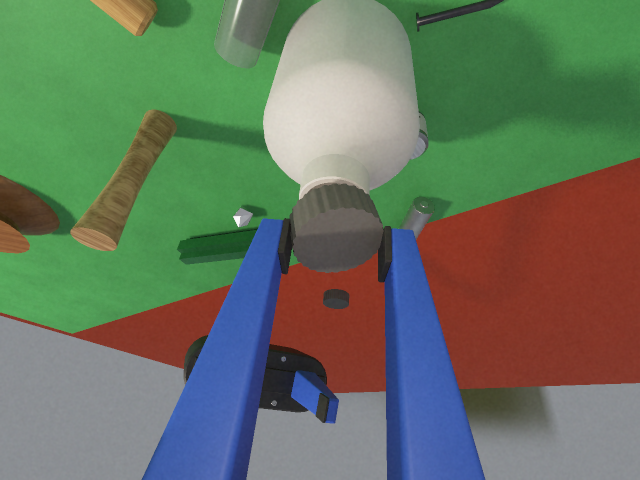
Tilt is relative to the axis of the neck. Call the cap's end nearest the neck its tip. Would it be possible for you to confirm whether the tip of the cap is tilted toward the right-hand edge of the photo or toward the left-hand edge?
It is tilted toward the left-hand edge.
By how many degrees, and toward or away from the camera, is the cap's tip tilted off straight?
10.2 degrees, away from the camera.
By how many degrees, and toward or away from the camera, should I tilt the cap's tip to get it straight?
10.2 degrees, toward the camera.
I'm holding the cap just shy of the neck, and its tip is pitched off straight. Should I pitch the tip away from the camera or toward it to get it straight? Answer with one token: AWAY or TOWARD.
TOWARD
